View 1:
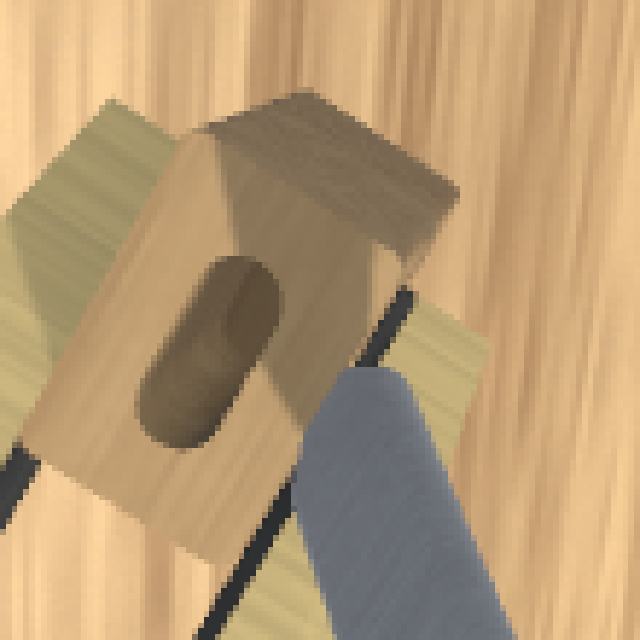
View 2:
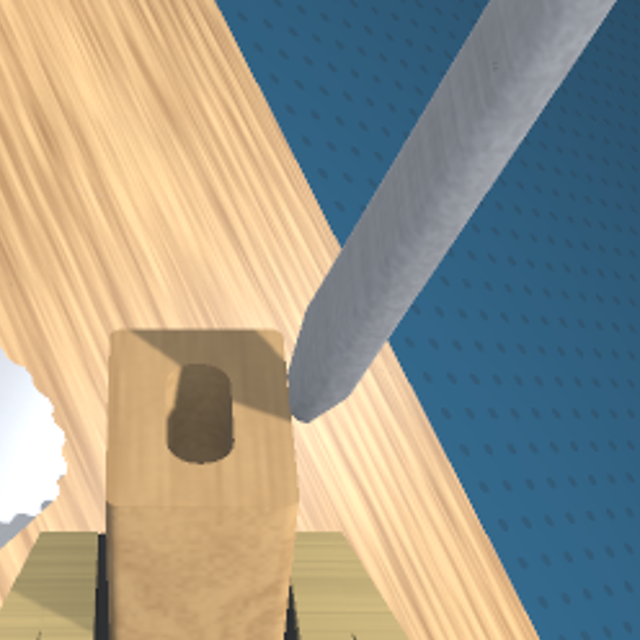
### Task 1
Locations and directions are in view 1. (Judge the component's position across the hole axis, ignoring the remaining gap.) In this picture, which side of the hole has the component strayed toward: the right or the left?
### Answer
It has strayed toward the right.
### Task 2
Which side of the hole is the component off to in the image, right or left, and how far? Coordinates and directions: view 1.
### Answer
Right, 6 mm
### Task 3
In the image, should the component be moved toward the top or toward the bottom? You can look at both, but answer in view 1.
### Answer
Top
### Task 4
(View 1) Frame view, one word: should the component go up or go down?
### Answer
up
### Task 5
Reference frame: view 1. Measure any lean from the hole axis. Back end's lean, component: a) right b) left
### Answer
a
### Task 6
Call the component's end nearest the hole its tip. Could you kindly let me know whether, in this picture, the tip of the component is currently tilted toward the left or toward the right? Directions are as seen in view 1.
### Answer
The tip is tilted toward the left.
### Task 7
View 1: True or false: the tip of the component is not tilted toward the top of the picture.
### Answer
False
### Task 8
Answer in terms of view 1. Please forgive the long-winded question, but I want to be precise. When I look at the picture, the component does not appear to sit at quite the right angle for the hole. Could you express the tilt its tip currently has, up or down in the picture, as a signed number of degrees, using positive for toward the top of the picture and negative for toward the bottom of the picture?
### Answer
+16°
